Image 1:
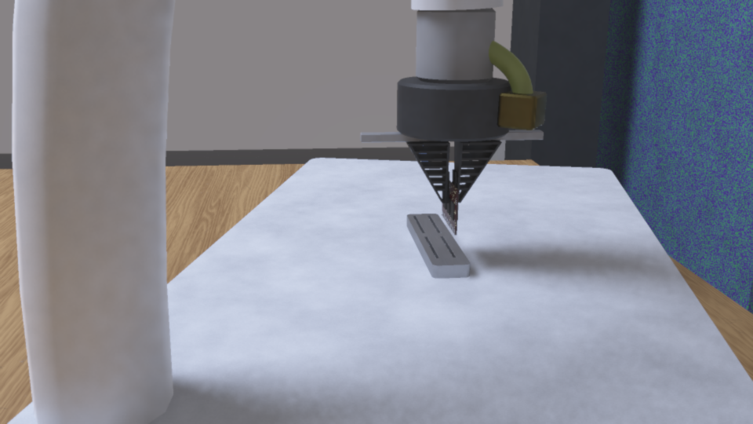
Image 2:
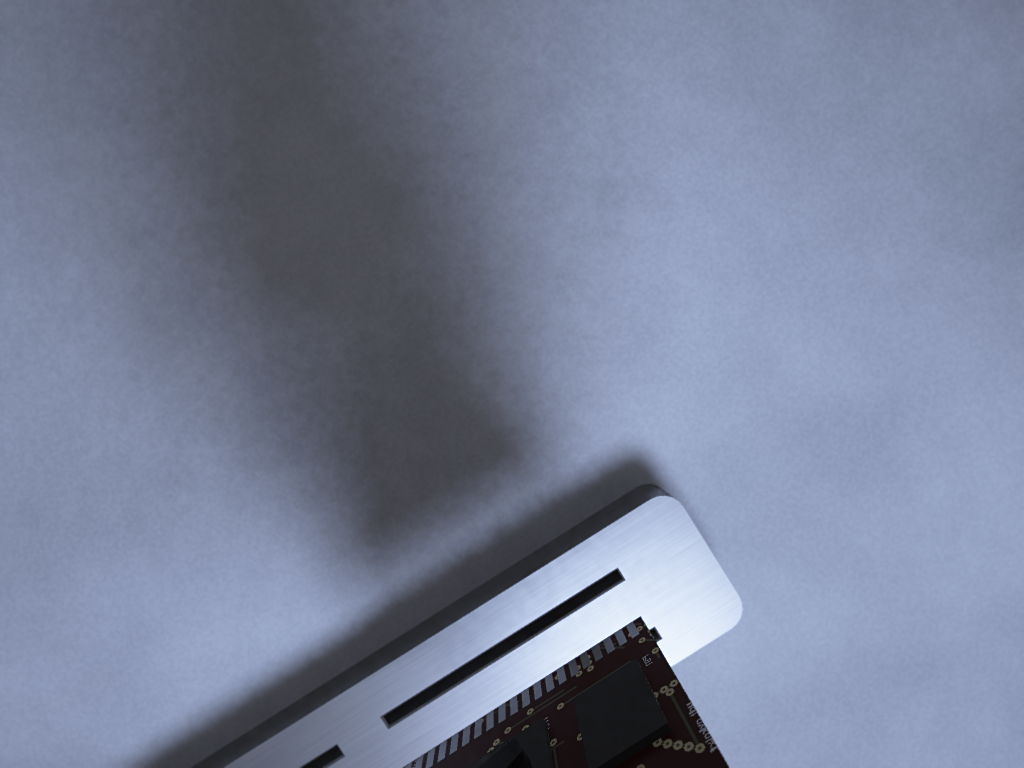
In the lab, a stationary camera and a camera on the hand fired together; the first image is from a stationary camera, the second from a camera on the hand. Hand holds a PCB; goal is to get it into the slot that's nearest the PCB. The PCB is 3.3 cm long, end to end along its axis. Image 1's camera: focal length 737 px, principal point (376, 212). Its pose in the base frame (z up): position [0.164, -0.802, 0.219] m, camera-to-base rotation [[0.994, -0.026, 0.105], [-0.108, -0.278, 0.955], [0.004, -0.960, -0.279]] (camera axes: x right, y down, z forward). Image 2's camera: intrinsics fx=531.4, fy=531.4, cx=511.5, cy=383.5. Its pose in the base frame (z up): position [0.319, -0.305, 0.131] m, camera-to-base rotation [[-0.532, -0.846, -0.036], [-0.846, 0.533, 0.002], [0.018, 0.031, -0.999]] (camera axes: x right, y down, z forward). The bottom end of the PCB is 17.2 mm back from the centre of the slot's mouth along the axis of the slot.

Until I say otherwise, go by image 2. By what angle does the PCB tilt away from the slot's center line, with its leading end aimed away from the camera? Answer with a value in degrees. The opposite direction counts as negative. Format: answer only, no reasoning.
0.4
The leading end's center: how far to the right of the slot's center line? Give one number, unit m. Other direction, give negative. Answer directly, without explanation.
-0.0002
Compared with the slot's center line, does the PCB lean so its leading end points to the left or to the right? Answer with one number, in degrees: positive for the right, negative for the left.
-0.6
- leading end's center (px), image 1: (449, 224)
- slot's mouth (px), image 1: (448, 246)
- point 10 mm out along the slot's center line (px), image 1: (448, 233)
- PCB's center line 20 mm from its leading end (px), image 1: (449, 199)
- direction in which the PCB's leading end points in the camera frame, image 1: [-0.01, 0.96, 0.29]
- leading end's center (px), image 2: (501, 709)
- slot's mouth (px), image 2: (502, 648)
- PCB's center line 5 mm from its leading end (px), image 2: (502, 733)
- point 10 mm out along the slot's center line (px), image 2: (502, 681)
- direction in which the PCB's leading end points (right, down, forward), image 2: [-0.03, -0.03, 1.00]
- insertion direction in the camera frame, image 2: [-0.02, -0.03, 1.00]
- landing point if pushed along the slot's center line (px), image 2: (501, 647)
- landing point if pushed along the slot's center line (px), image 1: (448, 246)
